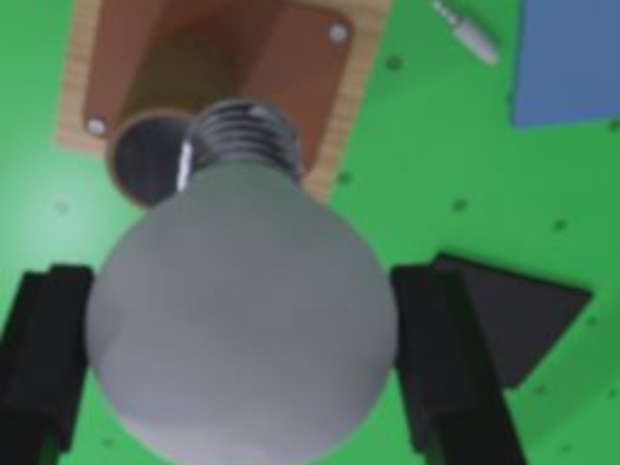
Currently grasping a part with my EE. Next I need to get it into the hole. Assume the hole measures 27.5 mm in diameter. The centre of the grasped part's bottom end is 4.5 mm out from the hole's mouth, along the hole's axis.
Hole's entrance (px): [169, 165]
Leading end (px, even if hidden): [241, 143]
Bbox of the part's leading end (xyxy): [190, 99, 293, 184]
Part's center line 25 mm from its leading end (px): [241, 212]
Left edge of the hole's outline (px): [113, 157]
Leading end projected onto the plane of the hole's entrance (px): [242, 133]
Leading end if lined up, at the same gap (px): [167, 175]
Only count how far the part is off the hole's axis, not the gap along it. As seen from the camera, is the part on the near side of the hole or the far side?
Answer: near
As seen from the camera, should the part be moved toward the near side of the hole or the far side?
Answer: far
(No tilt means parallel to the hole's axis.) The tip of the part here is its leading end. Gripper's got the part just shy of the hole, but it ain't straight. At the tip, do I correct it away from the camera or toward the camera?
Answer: Away
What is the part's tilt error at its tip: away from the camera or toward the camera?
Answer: The tip is off by 4° toward the camera.
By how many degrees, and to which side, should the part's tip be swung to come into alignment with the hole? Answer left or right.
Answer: 2 degrees, right
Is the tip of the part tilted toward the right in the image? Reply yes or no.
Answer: no
